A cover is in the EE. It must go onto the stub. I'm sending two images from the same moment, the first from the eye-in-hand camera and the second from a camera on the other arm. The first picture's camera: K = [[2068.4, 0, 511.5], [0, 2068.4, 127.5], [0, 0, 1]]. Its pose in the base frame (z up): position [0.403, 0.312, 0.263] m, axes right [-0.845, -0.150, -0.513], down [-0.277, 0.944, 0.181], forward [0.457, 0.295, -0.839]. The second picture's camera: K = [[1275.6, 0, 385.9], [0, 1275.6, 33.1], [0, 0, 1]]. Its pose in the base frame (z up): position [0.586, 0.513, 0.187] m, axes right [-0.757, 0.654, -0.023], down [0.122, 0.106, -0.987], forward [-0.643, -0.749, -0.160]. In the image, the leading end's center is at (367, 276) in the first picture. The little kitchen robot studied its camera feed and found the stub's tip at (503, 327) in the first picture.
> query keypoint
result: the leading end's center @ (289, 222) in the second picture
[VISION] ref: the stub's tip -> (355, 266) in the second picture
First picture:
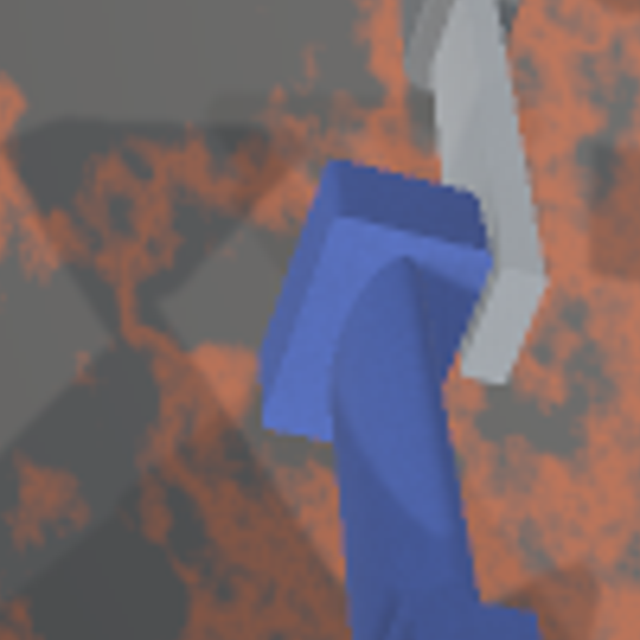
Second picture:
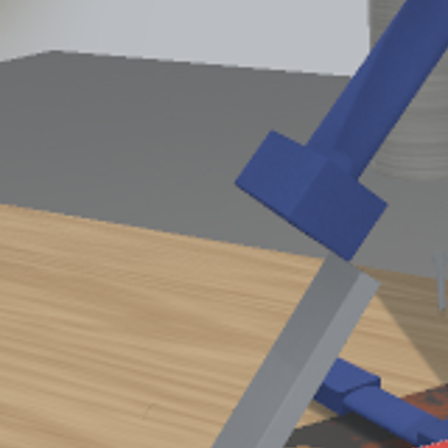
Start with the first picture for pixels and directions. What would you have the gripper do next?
Tilt the cover's tail end 3 degrees left, pivoting on its leading end. Shift the cover 10.5 mm right and 6.1 mm away from the camera. Then push it straight on.
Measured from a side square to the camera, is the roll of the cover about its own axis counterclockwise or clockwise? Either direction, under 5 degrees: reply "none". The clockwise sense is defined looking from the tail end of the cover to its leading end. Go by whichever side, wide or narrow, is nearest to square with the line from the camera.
clockwise
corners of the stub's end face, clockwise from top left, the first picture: (502, 266), (548, 279), (504, 386), (458, 374)
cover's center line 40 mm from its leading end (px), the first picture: (411, 607)
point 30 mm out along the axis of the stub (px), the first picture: (534, 557)
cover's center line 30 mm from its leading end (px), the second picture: (409, 48)
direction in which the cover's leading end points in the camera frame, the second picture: [-0.56, 0.81, -0.18]
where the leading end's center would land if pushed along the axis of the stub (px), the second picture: (287, 225)
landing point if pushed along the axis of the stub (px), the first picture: (367, 273)
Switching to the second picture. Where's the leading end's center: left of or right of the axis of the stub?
left
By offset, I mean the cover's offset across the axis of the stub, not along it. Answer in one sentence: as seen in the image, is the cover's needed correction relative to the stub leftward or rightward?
Its needed correction is rightward.
